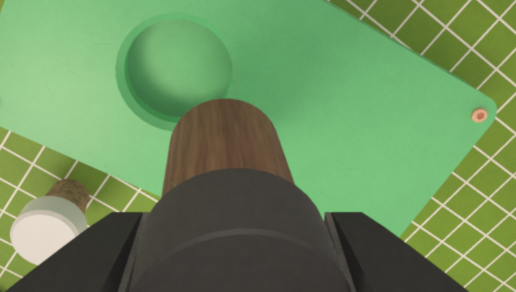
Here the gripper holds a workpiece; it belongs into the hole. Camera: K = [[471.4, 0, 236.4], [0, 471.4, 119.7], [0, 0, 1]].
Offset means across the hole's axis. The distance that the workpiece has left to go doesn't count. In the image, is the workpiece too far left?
No
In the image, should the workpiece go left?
Yes
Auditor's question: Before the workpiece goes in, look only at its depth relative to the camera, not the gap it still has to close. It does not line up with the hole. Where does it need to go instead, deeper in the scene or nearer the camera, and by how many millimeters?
Nearer the camera, 11 mm
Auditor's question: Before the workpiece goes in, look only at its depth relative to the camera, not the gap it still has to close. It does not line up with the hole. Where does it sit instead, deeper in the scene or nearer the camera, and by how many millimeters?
Deeper in the scene, 11 mm
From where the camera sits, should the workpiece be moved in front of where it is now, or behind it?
in front
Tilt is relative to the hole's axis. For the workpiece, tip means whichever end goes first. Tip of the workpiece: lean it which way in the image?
Right
